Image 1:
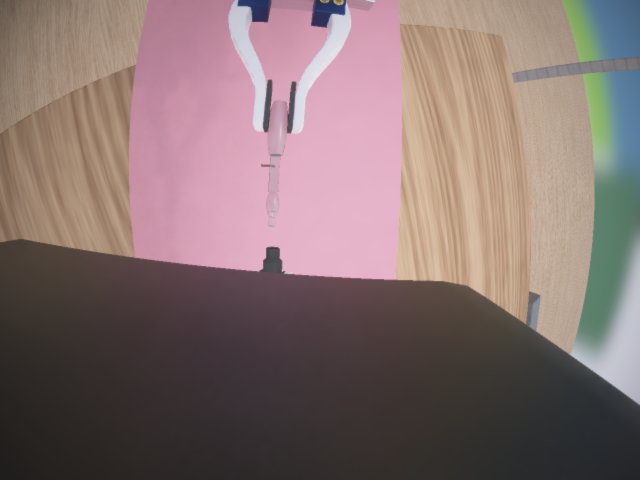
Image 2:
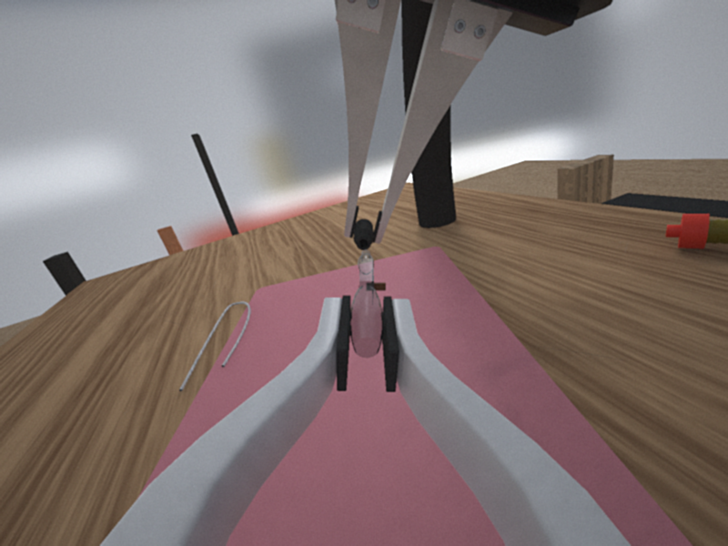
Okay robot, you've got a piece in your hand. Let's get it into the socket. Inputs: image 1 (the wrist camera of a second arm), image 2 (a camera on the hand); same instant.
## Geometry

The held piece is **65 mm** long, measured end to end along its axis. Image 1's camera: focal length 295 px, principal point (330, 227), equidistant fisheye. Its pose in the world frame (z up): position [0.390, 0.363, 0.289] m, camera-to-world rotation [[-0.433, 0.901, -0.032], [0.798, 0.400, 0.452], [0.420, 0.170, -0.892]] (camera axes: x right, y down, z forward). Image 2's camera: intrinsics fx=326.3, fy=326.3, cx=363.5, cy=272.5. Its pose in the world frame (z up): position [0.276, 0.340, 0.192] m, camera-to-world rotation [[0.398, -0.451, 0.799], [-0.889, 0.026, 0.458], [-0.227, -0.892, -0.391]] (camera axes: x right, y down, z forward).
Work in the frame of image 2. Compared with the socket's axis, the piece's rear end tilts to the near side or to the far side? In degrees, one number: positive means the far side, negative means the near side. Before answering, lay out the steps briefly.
Tip at (365, 253)
50 mm back along its center line: (366, 315)
If it were straight, that would be at (366, 317)
The difference has a component of 1.7 px to the near side
At about 2.66 px/mm, that's 1.7 / 2.66 = 0.6 mm
Its rear end leans asin(0.6 / 50) = 1° that way, so its tip points to the far side
Answer: -1
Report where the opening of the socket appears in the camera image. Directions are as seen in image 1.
(273, 247)
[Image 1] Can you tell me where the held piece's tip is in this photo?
(271, 226)
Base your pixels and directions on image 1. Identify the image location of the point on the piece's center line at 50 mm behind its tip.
(277, 130)
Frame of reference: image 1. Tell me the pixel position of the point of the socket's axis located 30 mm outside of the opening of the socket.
(275, 189)
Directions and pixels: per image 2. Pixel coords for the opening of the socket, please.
(363, 243)
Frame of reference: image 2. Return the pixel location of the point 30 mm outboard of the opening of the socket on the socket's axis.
(363, 271)
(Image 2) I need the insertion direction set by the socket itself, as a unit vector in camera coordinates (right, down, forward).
[0.00, -0.46, 0.89]
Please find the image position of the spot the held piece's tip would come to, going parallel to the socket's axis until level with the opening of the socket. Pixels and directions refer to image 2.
(365, 243)
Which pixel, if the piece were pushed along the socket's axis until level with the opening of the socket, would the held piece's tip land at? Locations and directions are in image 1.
(270, 247)
